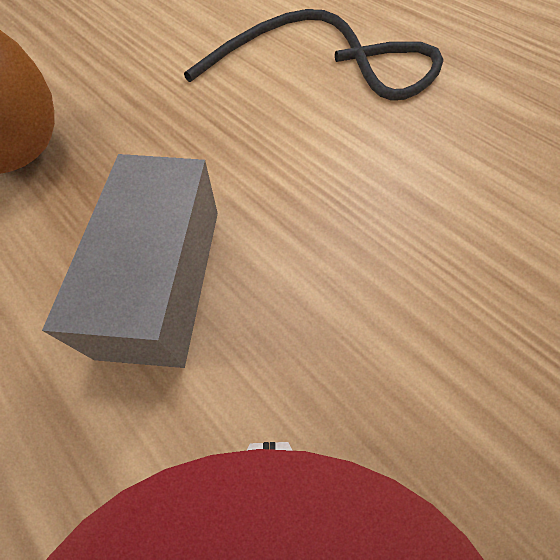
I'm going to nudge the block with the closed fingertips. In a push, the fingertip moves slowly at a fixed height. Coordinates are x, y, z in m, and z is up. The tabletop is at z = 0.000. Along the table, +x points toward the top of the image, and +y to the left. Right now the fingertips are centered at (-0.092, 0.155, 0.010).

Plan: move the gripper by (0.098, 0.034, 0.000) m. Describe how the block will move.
It slides, and turns counterclockwise by about 10° (seen from above).

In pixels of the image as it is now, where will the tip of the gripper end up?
(200, 214)

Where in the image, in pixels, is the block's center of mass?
(150, 258)

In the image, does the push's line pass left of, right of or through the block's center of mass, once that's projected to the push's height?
Right of it
